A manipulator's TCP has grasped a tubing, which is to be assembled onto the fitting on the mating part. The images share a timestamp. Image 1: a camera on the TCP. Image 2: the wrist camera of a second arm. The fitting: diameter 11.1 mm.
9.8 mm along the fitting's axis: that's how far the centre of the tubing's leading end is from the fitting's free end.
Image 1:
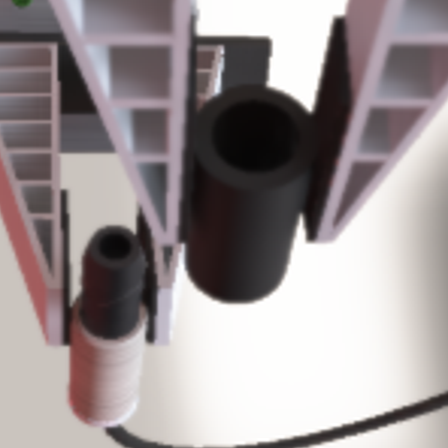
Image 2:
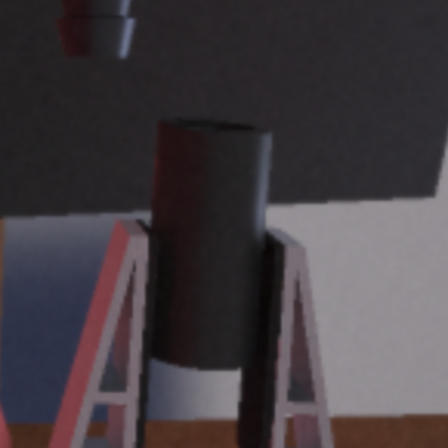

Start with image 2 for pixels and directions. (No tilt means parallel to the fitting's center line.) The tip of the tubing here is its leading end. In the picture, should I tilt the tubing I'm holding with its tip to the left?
Yes
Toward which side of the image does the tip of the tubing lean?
Right
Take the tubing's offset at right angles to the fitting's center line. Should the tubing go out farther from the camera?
No
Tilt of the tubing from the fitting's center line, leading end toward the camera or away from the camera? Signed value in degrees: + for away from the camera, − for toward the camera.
-3
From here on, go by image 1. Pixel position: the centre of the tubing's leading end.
(236, 259)
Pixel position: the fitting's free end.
(115, 246)
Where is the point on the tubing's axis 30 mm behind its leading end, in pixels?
(252, 153)
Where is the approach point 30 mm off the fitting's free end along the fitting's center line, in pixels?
(124, 133)
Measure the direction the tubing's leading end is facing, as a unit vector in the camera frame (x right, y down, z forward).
[0.00, 0.41, 0.91]
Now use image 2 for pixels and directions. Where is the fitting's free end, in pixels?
(95, 57)
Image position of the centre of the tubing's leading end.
(214, 124)
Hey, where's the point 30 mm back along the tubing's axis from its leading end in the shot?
(199, 326)
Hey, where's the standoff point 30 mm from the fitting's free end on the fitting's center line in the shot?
(96, 272)
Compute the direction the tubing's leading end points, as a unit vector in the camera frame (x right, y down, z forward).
[0.07, -1.00, -0.04]
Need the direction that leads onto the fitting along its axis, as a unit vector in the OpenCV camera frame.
[0.00, -1.00, 0.03]
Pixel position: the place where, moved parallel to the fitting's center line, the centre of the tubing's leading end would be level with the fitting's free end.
(214, 58)
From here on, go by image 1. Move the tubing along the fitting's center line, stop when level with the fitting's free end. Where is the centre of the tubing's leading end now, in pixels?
(228, 291)
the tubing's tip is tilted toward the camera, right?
no
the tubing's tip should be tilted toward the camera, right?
yes
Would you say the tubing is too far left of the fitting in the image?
No
